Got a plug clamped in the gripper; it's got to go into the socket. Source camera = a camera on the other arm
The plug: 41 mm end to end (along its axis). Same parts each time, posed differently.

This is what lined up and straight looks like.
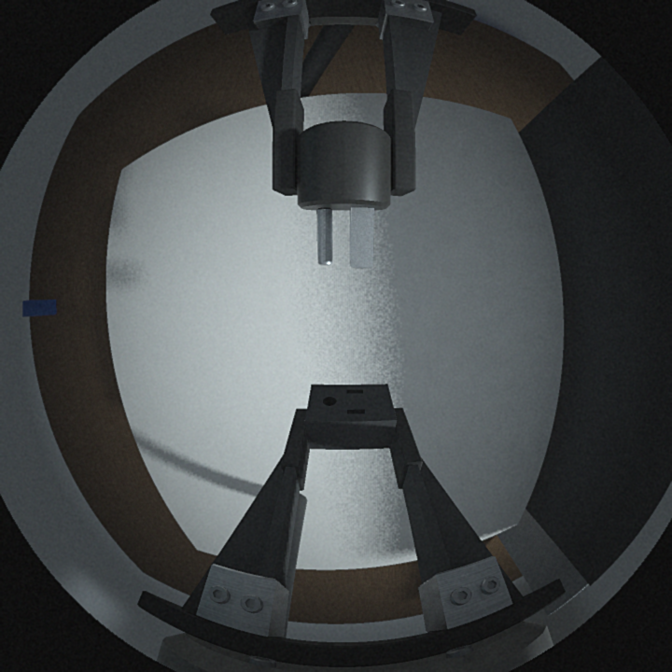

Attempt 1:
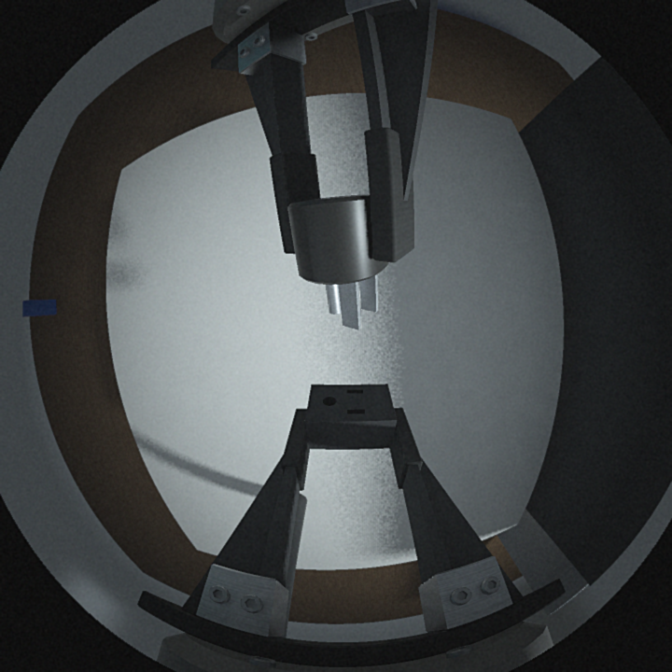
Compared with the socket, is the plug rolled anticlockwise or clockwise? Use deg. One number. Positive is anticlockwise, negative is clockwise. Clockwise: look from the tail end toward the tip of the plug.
-34
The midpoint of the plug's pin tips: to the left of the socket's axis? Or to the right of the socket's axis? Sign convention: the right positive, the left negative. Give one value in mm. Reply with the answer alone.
1.8
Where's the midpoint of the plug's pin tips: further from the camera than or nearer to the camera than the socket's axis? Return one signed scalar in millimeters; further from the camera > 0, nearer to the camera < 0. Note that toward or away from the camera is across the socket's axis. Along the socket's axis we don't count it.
4.3
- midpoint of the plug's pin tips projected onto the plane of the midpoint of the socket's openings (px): (347, 394)
